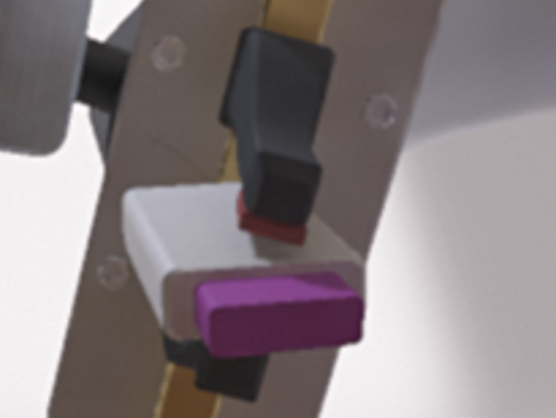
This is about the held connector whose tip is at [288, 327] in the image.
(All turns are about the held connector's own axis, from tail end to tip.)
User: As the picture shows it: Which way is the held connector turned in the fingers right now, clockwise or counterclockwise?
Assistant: Counterclockwise
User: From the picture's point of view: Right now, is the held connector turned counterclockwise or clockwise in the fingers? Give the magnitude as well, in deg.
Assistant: 16 deg counterclockwise
